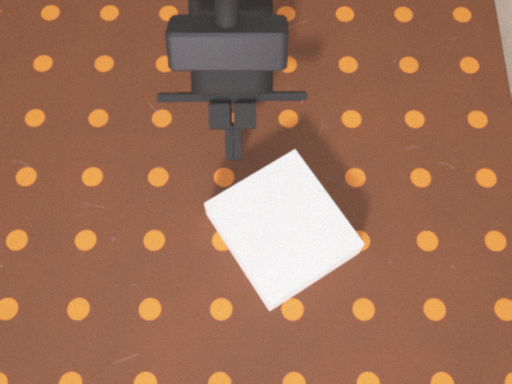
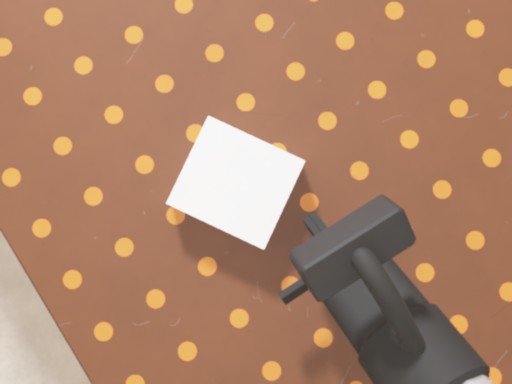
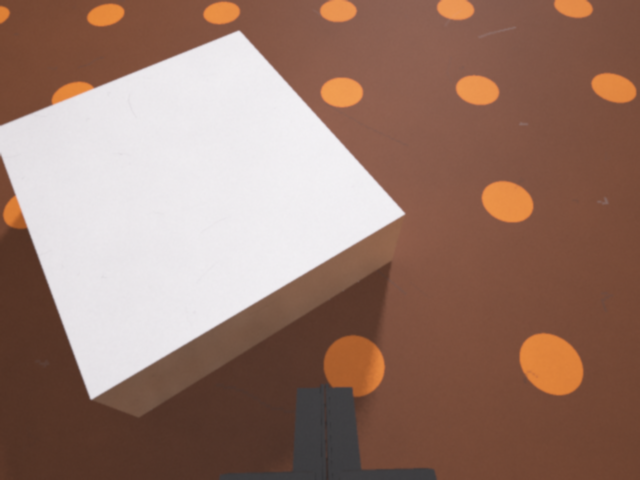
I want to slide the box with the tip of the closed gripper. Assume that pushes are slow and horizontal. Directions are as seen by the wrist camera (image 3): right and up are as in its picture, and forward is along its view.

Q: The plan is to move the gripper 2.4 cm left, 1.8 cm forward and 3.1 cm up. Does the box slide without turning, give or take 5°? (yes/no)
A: yes
